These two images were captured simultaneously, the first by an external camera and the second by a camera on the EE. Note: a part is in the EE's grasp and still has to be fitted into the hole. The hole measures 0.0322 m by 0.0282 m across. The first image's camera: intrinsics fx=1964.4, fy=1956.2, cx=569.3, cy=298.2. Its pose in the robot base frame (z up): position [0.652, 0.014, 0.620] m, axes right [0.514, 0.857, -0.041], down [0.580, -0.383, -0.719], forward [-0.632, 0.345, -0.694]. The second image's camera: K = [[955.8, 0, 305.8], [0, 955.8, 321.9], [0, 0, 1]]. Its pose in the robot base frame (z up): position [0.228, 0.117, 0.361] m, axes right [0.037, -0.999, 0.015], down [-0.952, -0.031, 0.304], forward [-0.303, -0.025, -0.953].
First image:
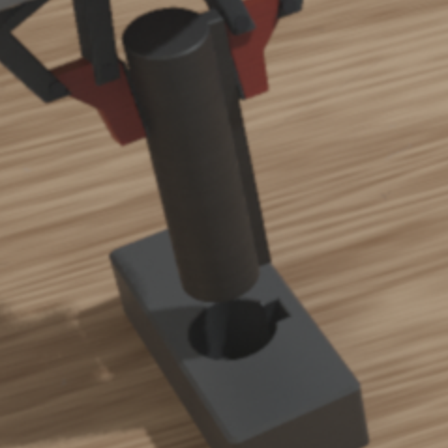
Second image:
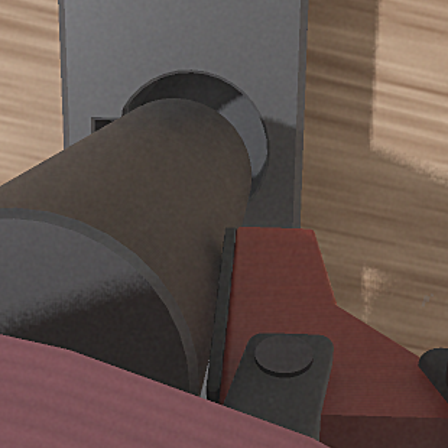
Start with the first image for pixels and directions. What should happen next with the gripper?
It's lined up and straight, so slide it straight in.
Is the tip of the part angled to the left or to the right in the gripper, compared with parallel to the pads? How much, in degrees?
0.0°
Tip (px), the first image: (220, 276)
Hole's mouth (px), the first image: (232, 328)
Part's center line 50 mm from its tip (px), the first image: (193, 154)
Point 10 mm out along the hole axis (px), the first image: (227, 306)
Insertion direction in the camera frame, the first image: [0.04, 0.72, 0.69]
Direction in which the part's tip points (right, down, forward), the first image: [0.04, 0.72, 0.69]
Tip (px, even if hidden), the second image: (177, 174)
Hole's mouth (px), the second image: (191, 150)
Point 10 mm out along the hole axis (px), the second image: (186, 157)
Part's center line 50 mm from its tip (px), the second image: (127, 241)
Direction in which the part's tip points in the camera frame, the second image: [-0.01, -0.30, 0.95]
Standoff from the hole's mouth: 21.8 mm
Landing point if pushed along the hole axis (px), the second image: (190, 156)
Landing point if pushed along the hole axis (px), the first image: (231, 326)
